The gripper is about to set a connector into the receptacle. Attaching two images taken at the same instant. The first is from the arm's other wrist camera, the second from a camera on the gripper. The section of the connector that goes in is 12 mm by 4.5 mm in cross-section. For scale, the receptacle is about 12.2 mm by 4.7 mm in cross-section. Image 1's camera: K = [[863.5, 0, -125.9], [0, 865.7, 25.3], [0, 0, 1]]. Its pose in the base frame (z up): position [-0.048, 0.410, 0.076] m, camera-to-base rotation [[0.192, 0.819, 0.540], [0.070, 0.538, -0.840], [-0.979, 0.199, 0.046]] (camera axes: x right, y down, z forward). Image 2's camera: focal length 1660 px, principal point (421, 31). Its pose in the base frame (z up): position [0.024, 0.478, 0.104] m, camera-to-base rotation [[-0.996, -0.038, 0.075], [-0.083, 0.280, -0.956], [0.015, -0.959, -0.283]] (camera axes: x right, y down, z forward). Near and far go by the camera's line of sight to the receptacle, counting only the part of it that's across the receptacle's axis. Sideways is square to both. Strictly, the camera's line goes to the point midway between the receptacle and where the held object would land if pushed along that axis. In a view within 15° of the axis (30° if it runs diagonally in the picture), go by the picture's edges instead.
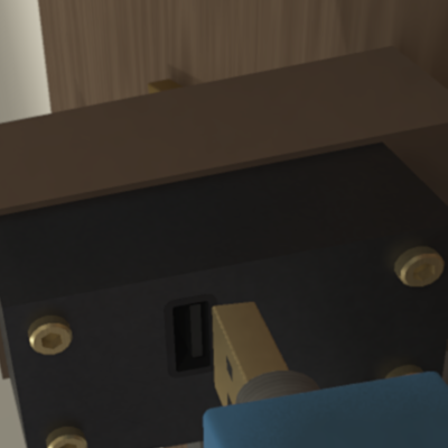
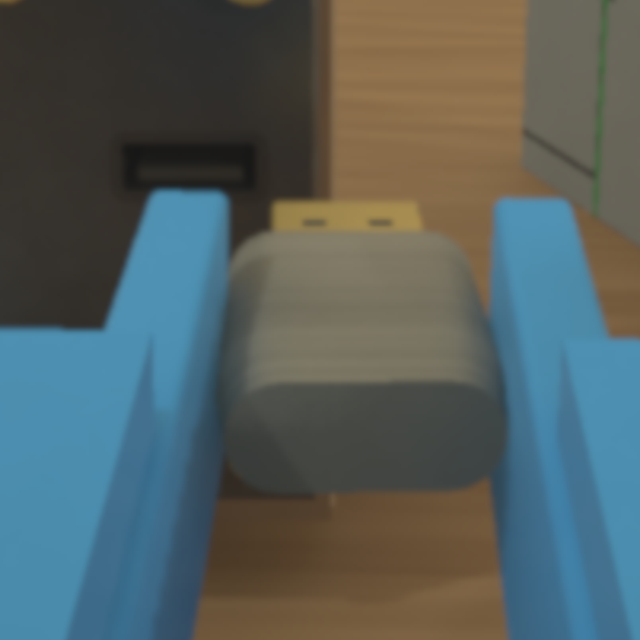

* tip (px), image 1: (233, 344)
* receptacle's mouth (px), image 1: (191, 336)
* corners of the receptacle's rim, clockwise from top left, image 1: (172, 306), (208, 299), (210, 365), (176, 372)
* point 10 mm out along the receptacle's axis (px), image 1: (222, 399)
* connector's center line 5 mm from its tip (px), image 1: (249, 379)
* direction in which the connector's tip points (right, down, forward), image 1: [0.04, -0.41, 0.91]
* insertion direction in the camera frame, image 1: [-0.05, -0.45, 0.89]
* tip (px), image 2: (344, 227)
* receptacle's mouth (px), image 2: (189, 167)
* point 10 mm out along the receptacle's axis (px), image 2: (176, 209)
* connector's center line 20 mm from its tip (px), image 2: (354, 316)
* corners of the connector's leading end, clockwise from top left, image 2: (272, 201), (417, 201), (415, 253), (272, 253)
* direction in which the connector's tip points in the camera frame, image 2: [-0.08, -0.20, 0.98]
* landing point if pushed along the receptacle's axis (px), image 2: (347, 165)
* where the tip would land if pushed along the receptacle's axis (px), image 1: (185, 254)

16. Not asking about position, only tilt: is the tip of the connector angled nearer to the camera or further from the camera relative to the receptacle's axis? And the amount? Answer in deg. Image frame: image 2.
5.1° further

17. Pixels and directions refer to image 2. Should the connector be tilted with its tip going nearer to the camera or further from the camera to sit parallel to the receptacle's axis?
nearer

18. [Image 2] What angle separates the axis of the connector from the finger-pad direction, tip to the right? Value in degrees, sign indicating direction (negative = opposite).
-2.9

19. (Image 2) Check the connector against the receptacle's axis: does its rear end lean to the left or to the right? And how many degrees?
2.1° right

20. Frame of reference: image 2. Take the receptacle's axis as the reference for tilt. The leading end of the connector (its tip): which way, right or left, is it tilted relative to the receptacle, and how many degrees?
Left, 2.1°

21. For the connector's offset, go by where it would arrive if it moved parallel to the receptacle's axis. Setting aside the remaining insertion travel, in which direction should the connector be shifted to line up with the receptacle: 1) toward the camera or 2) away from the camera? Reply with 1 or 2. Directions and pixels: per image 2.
2

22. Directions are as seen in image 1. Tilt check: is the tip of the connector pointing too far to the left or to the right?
right
